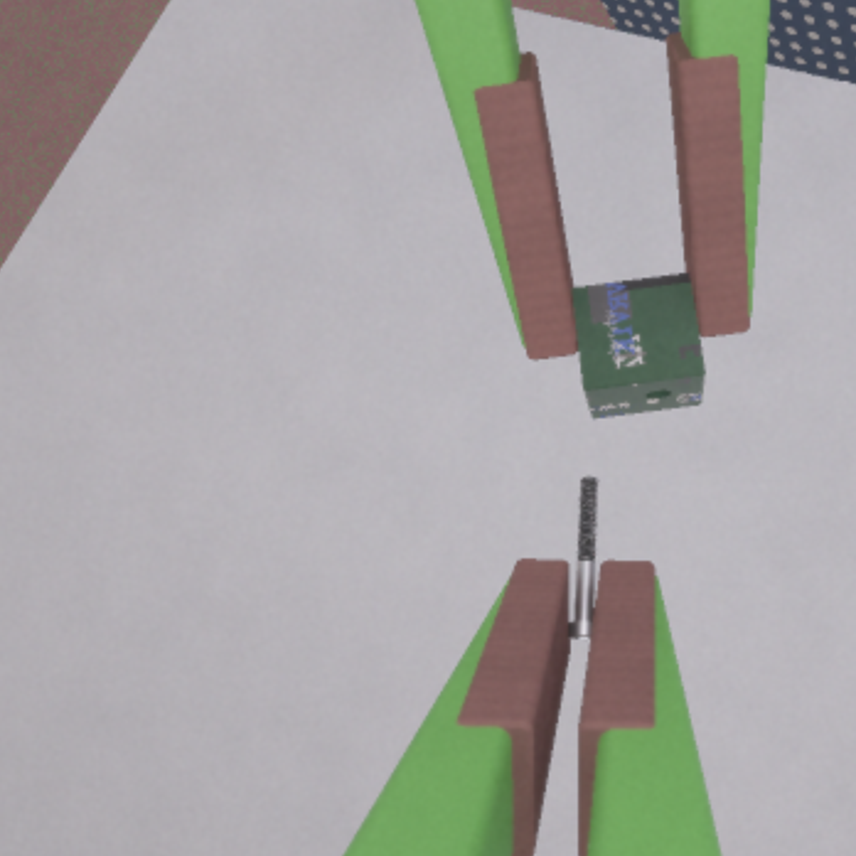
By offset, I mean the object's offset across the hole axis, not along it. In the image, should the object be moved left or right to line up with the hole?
Right
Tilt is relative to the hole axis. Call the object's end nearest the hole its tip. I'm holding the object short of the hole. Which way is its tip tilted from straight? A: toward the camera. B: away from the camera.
B
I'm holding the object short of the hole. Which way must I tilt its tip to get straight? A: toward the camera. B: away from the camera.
A
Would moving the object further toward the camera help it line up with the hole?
Yes
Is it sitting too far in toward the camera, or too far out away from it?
Too far out away from it
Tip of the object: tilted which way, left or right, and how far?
8° to the right
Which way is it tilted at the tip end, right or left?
right
